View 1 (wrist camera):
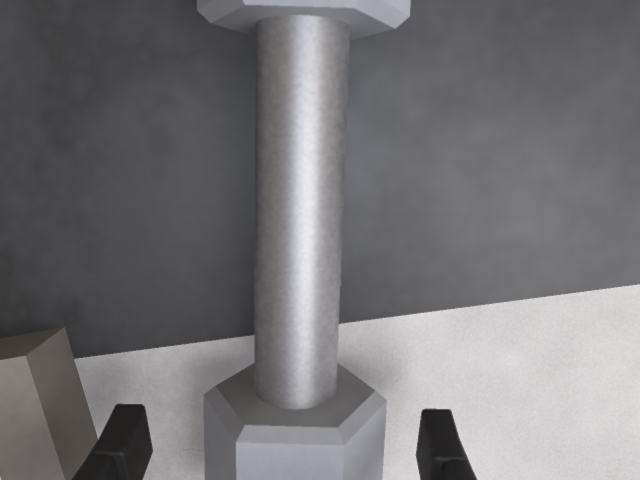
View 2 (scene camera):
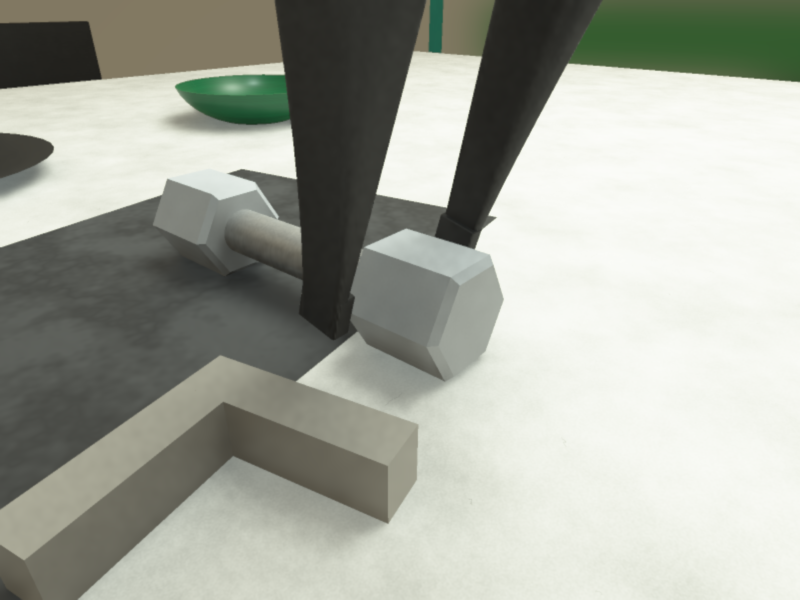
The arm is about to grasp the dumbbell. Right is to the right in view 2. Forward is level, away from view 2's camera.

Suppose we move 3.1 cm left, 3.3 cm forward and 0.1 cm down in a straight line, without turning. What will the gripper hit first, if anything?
Nothing
